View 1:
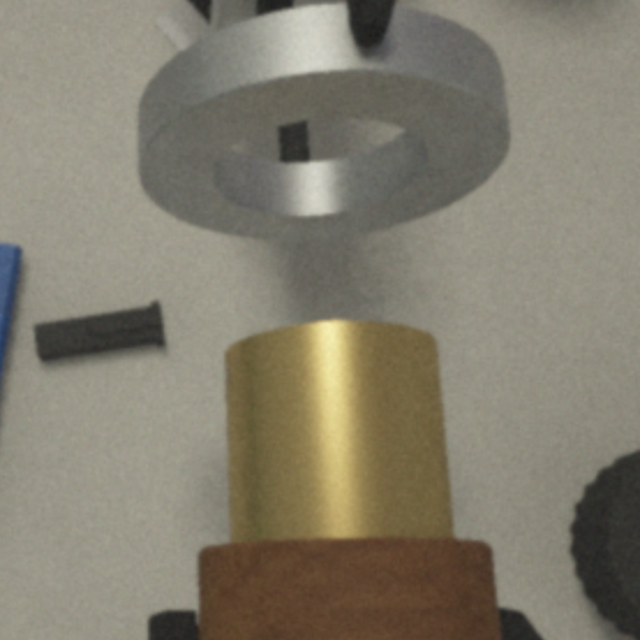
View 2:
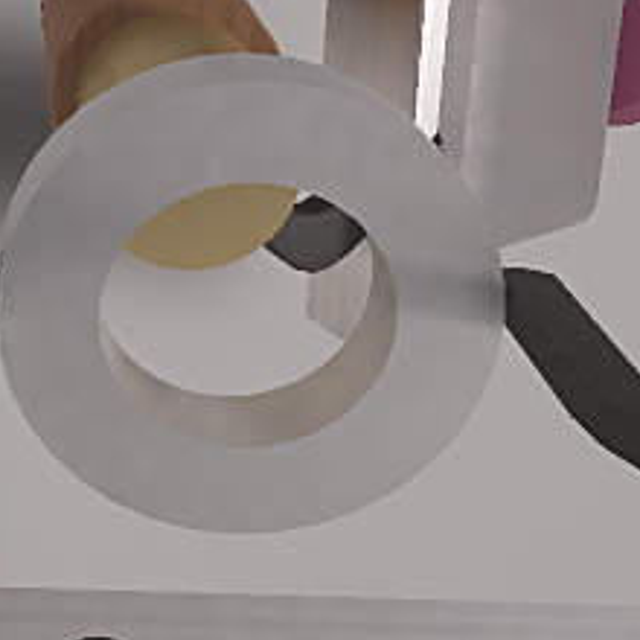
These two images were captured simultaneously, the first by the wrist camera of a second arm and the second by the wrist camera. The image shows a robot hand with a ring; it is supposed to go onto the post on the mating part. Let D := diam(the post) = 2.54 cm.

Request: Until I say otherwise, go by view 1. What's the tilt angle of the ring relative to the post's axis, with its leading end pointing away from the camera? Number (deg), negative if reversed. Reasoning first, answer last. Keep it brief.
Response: Leading end at [318, 172]
10 mm back along its center line: [314, 101]
If it were straight, that would be at [314, 101]
The difference has a component of 0.1 px away from the camera
At about 3.95 px/mm, that's 0.1 / 3.95 = 0.0 mm
Its tail end leans asin(0.0 / 10) = 0° that way
Final answer: 0
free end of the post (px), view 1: [328, 351]
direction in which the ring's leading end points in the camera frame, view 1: [0.01, 0.97, -0.25]
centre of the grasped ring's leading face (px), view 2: [232, 274]
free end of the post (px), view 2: [192, 172]
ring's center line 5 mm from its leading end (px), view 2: [241, 301]
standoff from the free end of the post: 23.5 mm
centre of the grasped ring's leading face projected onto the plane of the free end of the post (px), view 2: [197, 173]
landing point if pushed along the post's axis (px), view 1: [328, 350]
